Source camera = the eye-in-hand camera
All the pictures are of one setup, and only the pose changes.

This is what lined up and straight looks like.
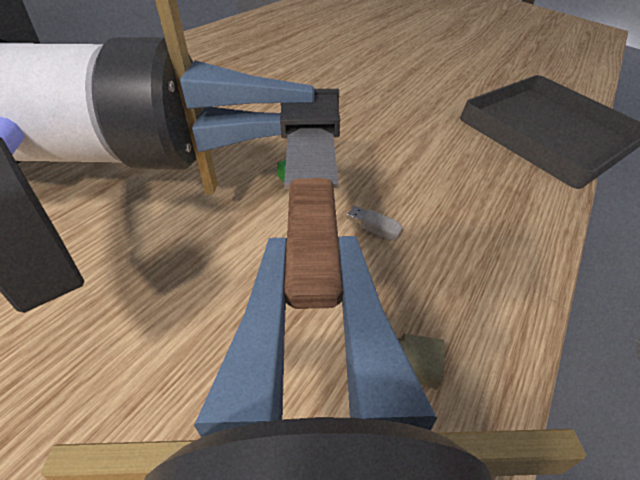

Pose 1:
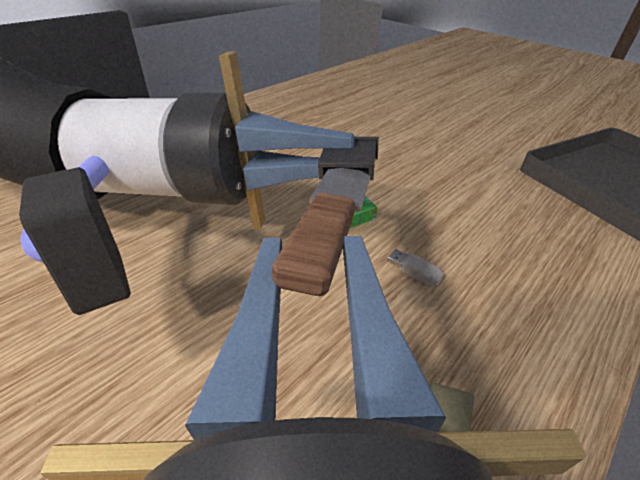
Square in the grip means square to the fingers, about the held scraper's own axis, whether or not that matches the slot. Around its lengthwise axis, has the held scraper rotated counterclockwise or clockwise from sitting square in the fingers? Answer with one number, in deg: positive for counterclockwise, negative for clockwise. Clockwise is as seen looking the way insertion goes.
-6
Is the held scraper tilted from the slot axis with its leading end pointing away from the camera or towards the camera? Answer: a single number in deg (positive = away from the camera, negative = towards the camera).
+8
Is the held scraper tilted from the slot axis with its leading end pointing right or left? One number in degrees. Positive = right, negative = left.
+5
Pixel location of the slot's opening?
[345, 172]
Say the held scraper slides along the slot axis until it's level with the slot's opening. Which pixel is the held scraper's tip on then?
[351, 169]
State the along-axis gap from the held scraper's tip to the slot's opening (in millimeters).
0.6 mm

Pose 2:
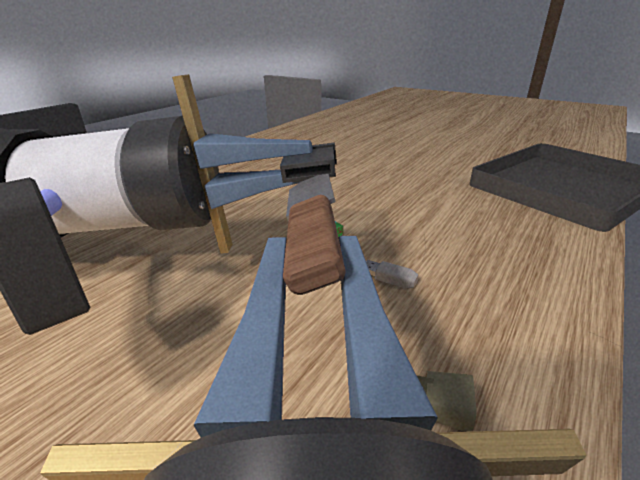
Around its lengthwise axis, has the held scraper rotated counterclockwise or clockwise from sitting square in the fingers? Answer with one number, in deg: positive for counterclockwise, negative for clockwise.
+21
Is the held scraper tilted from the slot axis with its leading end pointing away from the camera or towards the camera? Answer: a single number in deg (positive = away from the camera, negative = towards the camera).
+3
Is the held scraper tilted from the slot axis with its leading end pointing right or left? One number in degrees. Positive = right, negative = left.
-2
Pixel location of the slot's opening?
[308, 171]
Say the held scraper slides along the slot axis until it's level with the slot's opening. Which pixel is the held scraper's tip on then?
[309, 177]
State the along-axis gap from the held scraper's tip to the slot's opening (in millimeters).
3.3 mm

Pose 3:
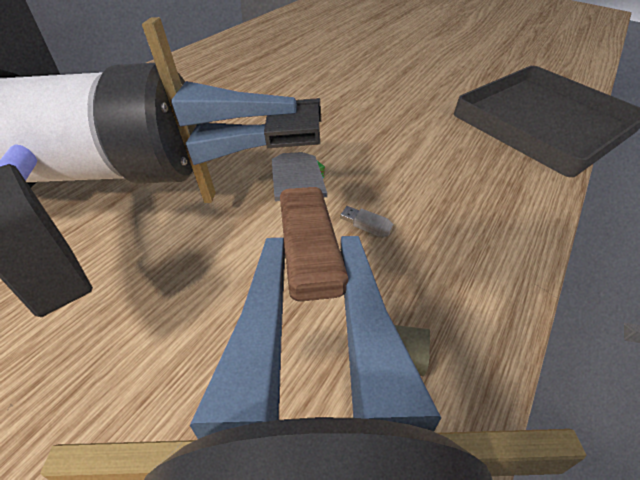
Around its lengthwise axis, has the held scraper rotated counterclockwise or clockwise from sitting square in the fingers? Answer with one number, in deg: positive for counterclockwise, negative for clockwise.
0
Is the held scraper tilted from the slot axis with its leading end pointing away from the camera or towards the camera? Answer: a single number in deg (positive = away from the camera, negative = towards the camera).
+10
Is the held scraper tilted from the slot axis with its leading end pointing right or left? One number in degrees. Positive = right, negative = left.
-5
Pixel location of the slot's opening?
[292, 138]
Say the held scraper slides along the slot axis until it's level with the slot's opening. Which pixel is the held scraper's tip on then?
[293, 142]
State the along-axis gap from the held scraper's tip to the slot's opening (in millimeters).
12.2 mm

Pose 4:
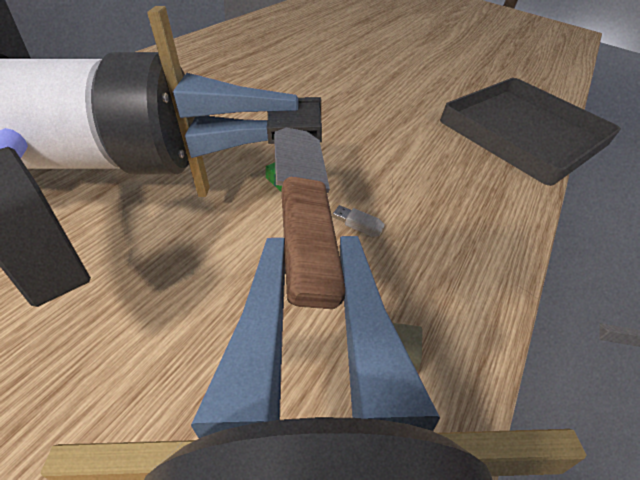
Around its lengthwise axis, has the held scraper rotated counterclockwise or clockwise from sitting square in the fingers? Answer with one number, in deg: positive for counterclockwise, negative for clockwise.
-15
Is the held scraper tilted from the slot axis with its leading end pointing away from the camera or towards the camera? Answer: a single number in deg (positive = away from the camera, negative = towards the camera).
0
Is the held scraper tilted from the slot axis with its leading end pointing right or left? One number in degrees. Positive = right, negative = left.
-3
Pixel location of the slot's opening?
[294, 135]
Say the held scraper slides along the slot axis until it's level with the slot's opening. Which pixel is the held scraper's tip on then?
[295, 118]
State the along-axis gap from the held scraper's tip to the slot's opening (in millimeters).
14.0 mm

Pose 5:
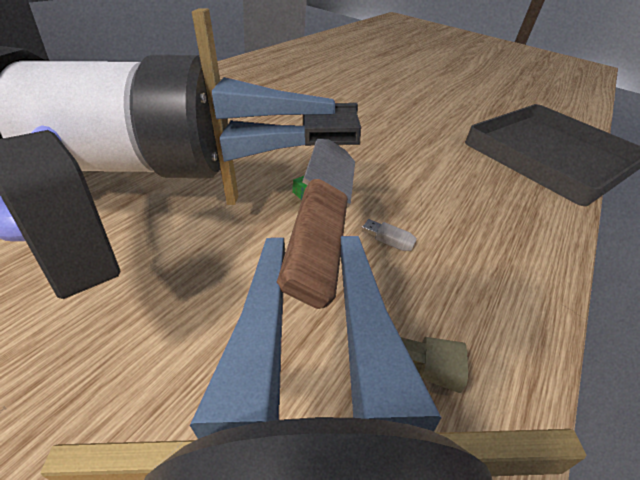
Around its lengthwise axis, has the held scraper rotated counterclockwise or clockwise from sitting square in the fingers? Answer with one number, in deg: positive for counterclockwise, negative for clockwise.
-30
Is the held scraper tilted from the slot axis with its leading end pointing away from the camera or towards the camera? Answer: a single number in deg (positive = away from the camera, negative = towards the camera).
+2
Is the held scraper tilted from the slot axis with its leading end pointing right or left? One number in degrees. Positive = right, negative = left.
+8
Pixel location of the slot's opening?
[332, 136]
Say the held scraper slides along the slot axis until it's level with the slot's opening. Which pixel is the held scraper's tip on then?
[336, 139]
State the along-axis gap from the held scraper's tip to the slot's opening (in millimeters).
8.5 mm

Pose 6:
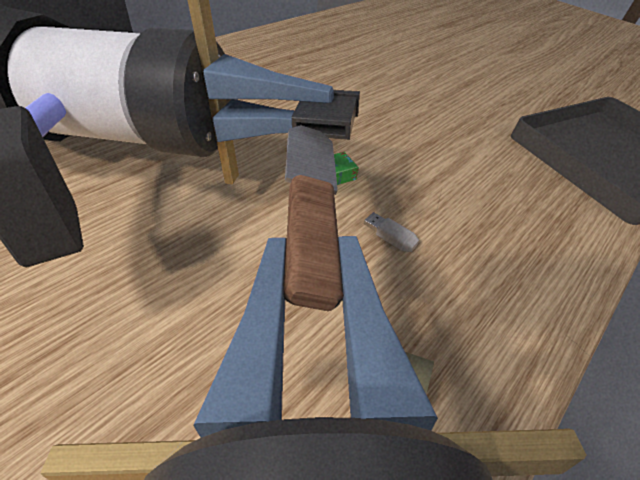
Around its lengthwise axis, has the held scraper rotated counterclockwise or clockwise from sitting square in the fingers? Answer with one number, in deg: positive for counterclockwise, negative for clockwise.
-19
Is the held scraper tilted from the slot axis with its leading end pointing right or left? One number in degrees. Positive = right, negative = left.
-11
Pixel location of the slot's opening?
[320, 128]
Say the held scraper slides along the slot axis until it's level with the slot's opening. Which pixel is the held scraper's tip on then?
[310, 128]
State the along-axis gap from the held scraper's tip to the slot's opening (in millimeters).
1.1 mm
